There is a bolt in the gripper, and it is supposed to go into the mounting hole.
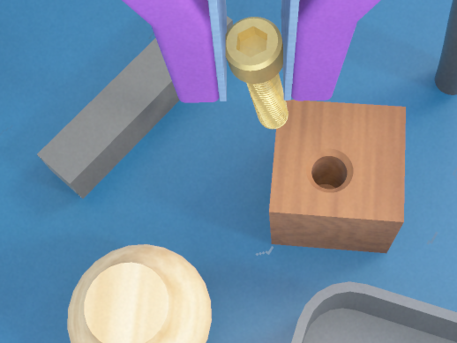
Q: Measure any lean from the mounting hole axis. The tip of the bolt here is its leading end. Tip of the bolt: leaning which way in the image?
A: Right

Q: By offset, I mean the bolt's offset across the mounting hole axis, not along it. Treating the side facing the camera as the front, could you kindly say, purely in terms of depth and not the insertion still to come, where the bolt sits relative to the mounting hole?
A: Behind it

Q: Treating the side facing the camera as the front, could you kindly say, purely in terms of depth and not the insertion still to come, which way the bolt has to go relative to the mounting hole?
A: Toward the front

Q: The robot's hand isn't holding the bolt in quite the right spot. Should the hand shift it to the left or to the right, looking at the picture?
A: It should shift it to the right.

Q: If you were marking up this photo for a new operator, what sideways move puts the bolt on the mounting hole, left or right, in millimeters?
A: Right, 15.5 mm

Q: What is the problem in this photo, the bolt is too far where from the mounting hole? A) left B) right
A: A

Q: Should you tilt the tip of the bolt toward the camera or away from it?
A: toward

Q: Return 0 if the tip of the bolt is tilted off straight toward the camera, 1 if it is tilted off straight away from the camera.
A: 1

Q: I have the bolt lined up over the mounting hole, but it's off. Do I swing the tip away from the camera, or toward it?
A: Toward the camera.
